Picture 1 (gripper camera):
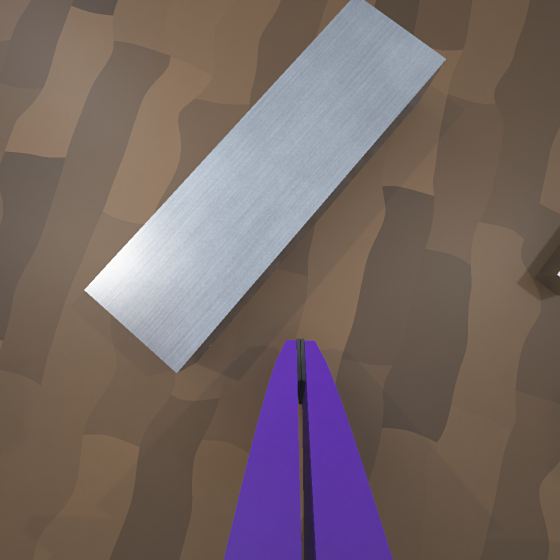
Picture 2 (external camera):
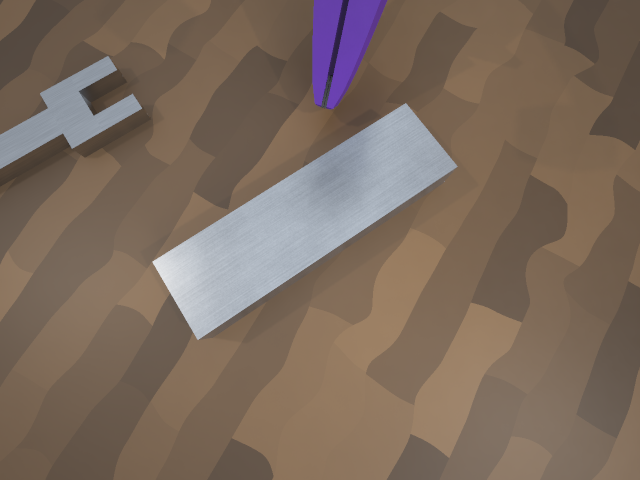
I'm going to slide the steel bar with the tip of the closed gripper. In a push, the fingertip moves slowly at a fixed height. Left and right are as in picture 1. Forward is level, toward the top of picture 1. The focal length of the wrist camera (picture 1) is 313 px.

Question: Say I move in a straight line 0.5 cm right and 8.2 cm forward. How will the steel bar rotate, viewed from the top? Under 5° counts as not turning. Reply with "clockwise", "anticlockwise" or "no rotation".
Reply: anticlockwise
